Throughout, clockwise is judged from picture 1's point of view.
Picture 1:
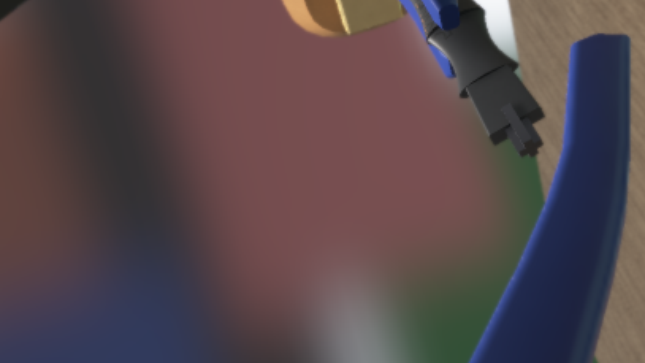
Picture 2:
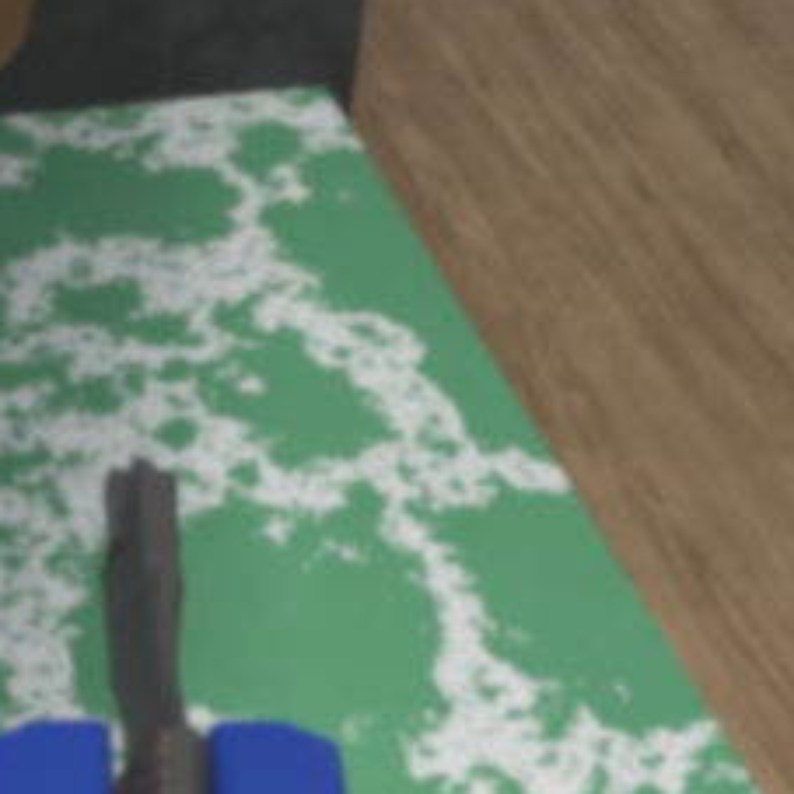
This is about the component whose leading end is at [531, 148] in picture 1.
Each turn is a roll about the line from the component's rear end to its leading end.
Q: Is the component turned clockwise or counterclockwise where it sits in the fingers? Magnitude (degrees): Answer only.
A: counterclockwise, 14°

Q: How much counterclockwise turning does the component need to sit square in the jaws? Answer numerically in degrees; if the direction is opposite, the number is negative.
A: -14
